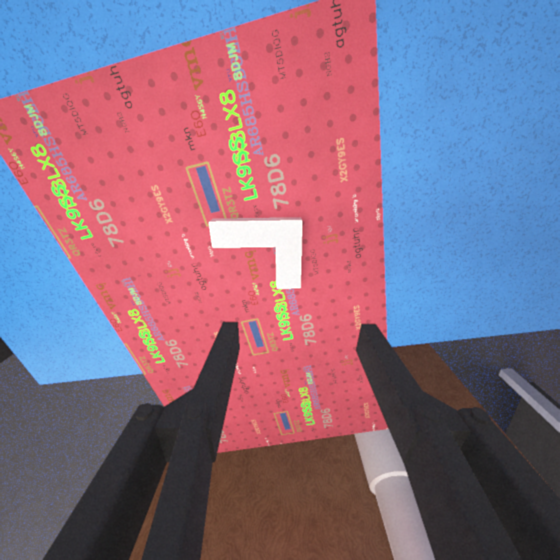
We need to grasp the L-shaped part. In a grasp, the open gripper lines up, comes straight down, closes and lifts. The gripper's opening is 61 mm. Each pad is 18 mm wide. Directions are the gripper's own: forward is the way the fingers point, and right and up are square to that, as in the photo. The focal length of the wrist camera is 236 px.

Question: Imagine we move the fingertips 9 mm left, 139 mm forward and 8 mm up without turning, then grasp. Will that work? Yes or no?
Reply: No

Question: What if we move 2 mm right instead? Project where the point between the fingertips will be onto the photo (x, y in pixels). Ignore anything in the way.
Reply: (303, 336)

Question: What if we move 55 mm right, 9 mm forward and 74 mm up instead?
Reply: (440, 182)

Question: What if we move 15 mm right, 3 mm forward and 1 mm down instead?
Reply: (327, 335)

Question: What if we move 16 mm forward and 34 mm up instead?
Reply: (300, 263)

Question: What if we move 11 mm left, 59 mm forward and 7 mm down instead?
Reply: (277, 292)

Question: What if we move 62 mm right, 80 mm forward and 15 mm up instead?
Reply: (370, 257)

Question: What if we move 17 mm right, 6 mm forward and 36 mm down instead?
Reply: (323, 377)

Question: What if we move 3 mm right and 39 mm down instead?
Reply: (300, 389)
